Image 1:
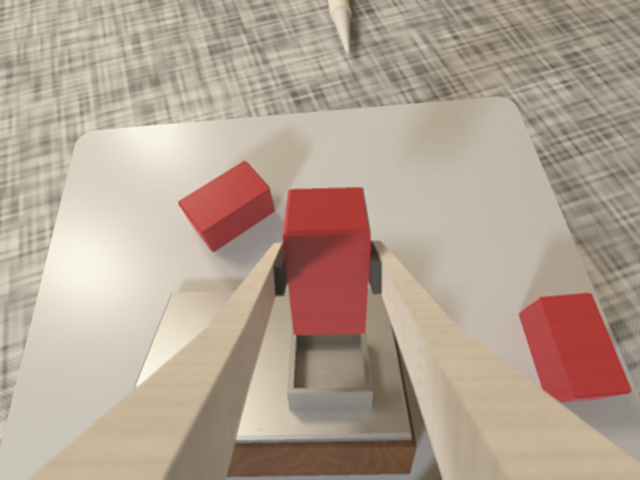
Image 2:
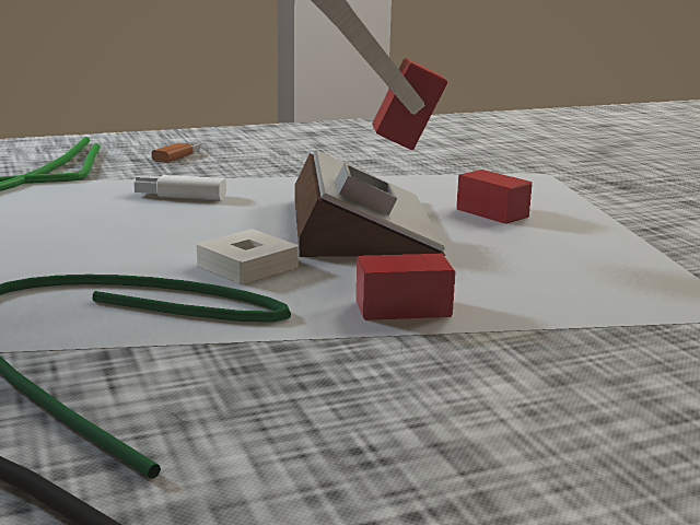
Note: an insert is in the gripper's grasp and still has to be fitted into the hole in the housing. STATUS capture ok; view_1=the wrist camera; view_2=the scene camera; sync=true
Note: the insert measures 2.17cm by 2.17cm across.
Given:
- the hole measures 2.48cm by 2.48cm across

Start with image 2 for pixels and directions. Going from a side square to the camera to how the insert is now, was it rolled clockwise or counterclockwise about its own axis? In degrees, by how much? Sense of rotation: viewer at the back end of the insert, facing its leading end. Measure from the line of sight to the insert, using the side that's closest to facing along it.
Counterclockwise, 12°
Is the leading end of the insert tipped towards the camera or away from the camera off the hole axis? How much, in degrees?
0°
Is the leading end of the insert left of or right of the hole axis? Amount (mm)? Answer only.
Right, 0.3 mm
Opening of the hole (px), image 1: (328, 356)
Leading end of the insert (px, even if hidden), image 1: (328, 309)
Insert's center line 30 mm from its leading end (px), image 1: (326, 236)
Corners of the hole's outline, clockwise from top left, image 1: (296, 330), (360, 329), (366, 387), (293, 388)
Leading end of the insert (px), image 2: (391, 138)
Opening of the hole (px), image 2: (370, 180)
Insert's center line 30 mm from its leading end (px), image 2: (417, 85)
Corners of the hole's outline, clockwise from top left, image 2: (347, 165), (388, 183), (393, 195), (351, 176)
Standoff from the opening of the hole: 25.0 mm
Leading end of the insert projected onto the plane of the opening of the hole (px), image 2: (370, 180)
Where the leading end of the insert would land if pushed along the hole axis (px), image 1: (329, 356)
